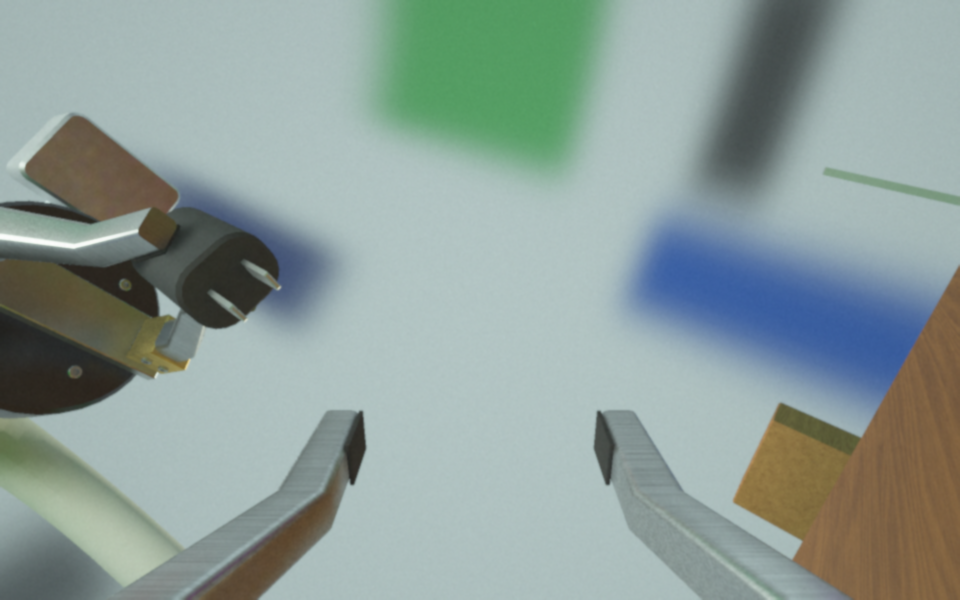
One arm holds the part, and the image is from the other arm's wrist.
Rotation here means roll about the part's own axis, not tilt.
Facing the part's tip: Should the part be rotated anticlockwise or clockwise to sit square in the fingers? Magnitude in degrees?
8° anticlockwise

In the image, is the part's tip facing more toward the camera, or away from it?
toward

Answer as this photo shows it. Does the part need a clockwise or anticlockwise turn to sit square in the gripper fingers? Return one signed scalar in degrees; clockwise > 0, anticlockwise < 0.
-8
